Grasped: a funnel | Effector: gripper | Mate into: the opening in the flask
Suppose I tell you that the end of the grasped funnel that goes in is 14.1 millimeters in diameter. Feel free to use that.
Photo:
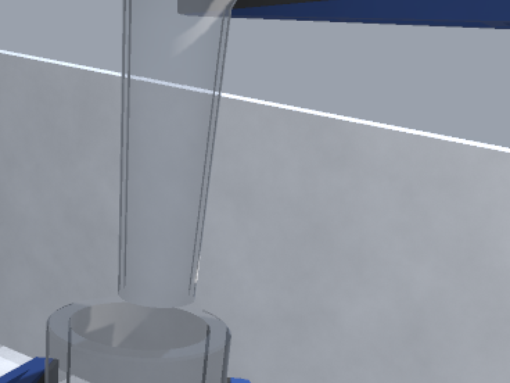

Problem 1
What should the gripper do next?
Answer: It's lined up and straight, so guide it straight in.
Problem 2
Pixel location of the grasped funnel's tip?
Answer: (156, 295)
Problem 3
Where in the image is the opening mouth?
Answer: (140, 324)
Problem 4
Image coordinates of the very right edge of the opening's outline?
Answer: (210, 329)
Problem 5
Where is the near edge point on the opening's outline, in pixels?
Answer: (137, 349)
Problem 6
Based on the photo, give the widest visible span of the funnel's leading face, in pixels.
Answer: 77
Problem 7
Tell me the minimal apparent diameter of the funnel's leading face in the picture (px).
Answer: 23
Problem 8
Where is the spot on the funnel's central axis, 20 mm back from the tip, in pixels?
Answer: (166, 157)
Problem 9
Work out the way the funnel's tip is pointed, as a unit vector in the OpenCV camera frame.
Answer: [-0.10, 0.94, 0.33]
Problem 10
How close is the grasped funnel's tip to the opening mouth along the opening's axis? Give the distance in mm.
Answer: 5.1 mm
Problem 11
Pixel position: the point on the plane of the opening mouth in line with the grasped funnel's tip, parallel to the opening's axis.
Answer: (154, 328)
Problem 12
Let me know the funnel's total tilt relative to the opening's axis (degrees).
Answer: 0
